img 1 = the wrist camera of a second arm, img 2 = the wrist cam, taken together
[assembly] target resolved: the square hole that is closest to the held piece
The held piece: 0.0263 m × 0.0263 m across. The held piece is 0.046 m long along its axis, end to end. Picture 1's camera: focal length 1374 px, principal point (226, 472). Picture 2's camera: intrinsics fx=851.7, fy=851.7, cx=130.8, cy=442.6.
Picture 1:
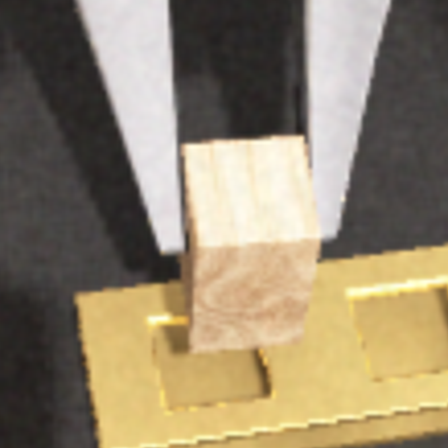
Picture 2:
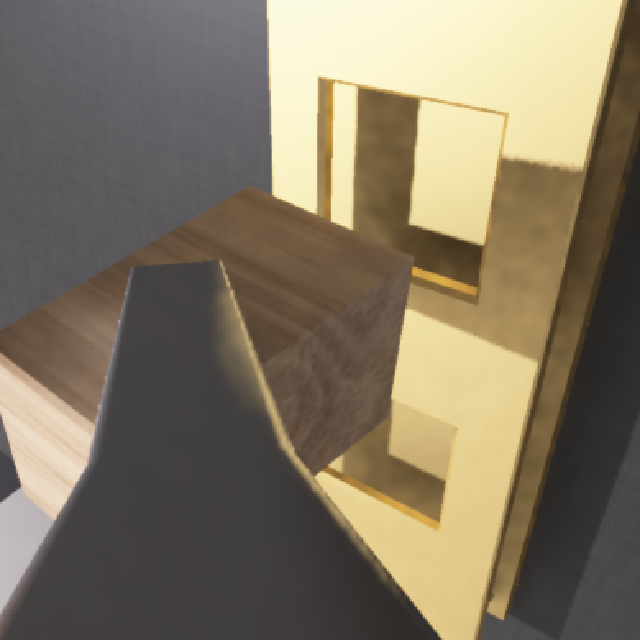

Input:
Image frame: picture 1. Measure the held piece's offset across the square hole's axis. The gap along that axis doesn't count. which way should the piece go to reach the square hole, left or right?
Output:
left
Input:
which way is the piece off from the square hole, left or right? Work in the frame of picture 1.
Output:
right
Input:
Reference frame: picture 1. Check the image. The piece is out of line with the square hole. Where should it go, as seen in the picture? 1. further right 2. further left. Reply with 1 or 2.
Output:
2
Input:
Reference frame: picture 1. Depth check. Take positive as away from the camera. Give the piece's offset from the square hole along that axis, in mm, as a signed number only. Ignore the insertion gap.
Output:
+3.1
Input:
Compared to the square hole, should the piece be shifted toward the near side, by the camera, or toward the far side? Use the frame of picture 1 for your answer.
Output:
Toward the near side, 3.1 mm.
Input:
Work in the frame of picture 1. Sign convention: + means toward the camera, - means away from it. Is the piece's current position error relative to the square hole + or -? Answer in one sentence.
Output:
The error is -.
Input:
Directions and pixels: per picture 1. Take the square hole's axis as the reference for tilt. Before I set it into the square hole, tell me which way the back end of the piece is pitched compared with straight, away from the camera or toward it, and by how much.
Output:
Toward the camera by 4°
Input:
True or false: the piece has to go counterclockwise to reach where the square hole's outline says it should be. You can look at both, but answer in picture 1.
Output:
True.
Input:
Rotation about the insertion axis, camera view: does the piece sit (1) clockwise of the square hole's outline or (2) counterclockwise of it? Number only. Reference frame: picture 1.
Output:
1
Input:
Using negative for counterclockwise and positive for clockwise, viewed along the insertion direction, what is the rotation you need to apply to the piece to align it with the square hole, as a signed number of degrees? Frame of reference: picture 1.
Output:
-4°
